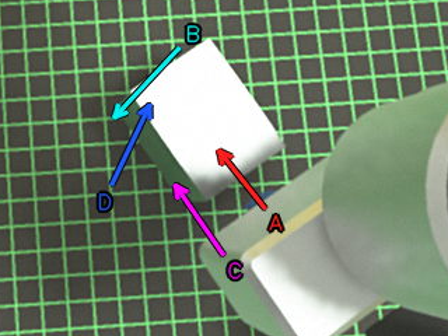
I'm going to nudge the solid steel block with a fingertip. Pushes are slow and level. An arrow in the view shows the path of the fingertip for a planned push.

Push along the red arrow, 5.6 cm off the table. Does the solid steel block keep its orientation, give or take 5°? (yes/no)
yes
